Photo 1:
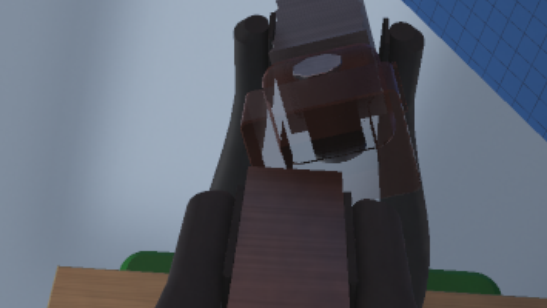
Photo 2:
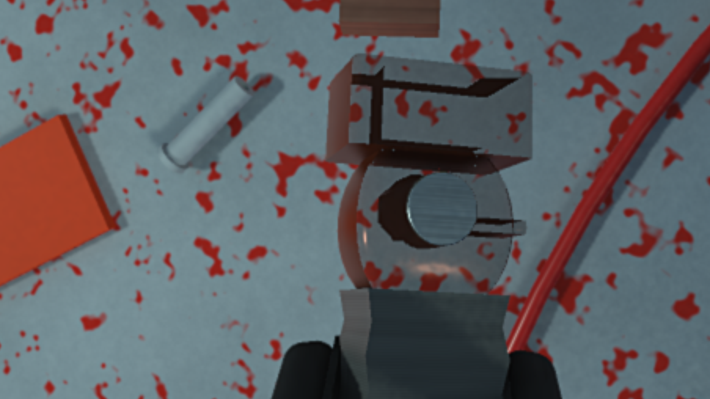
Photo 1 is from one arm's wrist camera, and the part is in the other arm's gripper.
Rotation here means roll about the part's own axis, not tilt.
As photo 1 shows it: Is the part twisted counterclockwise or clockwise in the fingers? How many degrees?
Counterclockwise, 17°

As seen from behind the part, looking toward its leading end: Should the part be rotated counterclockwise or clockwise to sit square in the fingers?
Counterclockwise

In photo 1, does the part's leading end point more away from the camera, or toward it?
Toward

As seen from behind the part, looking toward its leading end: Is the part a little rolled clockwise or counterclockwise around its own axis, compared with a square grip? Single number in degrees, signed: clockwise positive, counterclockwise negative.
+17
